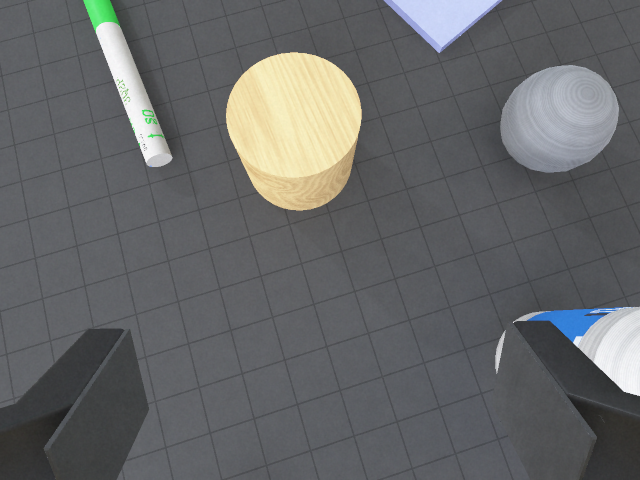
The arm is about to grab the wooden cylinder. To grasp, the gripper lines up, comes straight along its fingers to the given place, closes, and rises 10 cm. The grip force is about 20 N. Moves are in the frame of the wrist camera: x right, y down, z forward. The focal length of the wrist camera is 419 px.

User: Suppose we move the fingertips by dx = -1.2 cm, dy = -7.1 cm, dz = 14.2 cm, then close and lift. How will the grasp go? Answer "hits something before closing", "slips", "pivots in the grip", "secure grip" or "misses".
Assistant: secure grip
